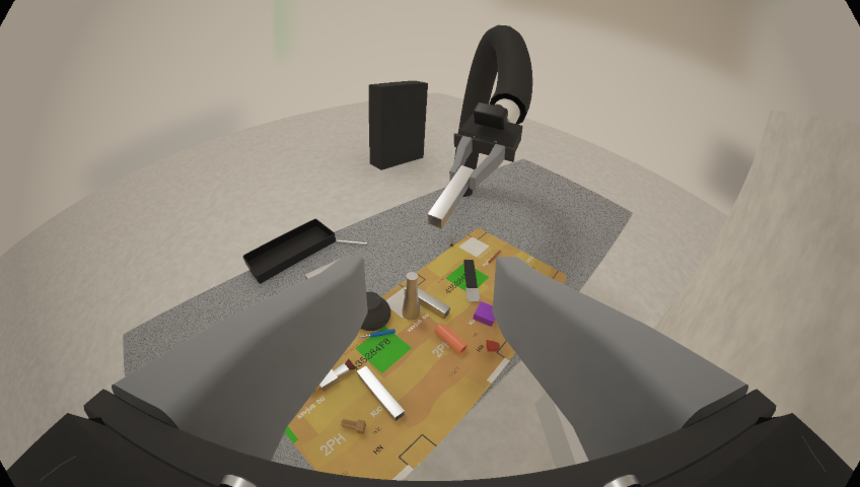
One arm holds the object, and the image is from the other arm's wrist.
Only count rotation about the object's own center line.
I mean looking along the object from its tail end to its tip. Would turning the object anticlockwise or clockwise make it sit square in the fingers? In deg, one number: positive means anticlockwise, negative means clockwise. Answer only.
-4.8
